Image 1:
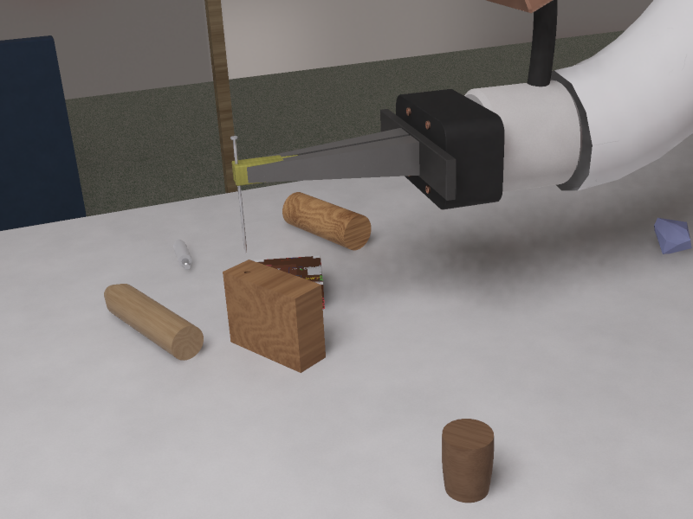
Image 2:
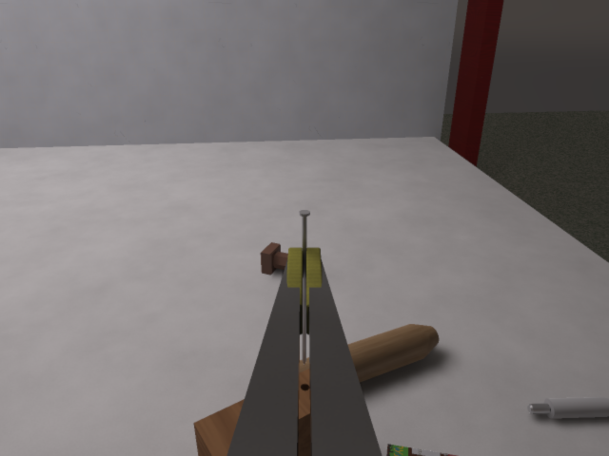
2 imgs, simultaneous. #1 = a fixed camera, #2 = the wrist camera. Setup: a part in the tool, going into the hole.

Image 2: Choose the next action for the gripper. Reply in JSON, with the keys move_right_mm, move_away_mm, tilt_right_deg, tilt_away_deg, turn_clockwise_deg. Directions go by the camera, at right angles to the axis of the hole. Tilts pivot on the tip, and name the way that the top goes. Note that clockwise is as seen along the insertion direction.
{"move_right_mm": 0.4, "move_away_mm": 0.2, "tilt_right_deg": 0, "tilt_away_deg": 0, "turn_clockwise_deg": 0}
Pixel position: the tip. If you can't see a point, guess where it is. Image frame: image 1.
(245,252)
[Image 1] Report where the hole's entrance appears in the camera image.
(247,271)
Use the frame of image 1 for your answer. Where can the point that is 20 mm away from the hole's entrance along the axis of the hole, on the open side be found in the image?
(244,242)
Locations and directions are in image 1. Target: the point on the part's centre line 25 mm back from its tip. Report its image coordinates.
(242,214)
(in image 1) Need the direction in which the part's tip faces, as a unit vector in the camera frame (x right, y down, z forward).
[0.04, 0.91, 0.41]
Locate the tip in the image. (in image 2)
(304,364)
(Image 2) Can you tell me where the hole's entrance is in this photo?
(305,387)
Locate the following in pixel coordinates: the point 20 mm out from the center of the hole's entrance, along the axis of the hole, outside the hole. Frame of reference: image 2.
(305,351)
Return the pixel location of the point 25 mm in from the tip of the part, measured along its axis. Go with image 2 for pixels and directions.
(304,317)
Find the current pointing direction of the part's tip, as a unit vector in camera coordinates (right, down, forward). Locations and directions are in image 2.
[0.00, 0.90, 0.43]
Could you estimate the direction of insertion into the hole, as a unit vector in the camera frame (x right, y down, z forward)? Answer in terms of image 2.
[0.00, 0.90, 0.43]
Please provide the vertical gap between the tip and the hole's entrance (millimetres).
13
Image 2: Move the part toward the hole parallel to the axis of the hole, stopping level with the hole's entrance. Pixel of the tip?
(304,387)
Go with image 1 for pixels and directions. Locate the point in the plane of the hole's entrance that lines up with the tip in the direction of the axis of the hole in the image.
(247,272)
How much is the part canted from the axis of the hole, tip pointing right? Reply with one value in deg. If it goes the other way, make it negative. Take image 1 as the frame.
0
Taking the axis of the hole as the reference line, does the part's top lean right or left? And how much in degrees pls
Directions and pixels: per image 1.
0 degrees
